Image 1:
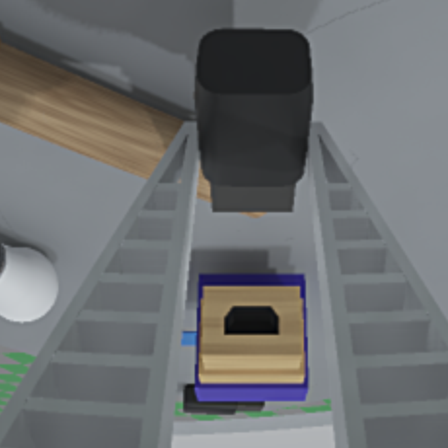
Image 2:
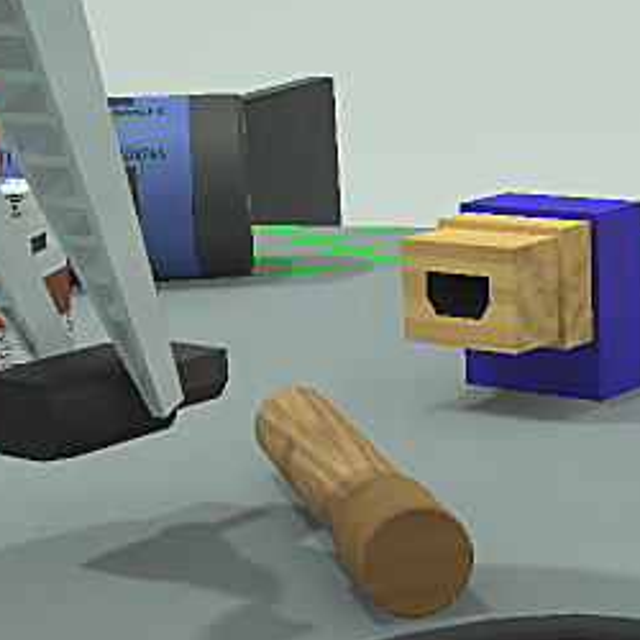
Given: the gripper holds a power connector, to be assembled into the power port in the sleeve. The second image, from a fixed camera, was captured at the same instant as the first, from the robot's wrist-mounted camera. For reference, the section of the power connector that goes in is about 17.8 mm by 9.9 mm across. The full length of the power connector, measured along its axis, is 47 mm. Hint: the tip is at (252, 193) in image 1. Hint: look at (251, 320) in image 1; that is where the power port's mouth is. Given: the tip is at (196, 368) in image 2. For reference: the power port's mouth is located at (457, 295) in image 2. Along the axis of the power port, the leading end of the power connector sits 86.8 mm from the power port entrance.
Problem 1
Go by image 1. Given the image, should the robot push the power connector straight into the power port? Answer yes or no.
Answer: Yes. It's lined up and straight, so push it straight in.
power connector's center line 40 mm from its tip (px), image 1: (253, 84)
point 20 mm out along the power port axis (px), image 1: (251, 299)
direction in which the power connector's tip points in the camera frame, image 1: [-0.01, 0.64, 0.77]
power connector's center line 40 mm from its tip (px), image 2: (43, 411)
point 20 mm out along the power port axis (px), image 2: (404, 310)
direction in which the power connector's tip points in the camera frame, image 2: [0.57, -0.27, 0.78]
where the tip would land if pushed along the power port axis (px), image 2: (457, 295)
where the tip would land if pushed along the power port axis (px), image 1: (251, 320)
